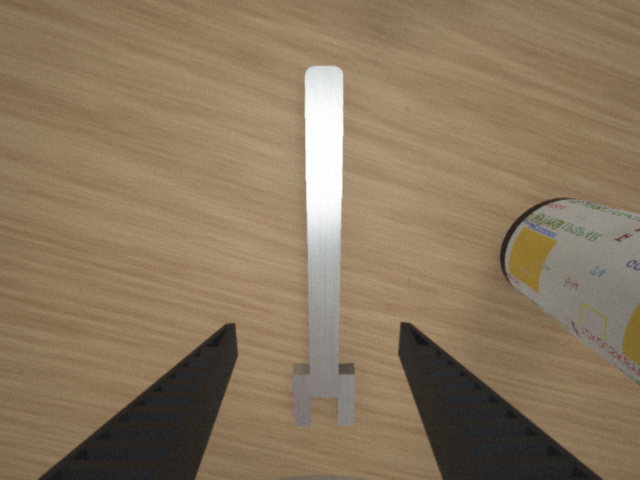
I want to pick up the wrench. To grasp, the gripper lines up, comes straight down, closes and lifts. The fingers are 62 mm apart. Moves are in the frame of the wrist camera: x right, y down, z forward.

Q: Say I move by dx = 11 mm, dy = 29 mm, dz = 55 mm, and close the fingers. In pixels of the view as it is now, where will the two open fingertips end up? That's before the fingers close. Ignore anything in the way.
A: [283, 362] and [395, 361]

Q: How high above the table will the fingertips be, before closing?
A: 4 mm

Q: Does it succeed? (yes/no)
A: yes

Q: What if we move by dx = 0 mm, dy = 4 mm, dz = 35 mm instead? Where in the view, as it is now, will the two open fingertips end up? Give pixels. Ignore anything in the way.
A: [255, 326] and [382, 325]

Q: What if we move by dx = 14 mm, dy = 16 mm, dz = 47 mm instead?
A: [286, 343] and [404, 343]
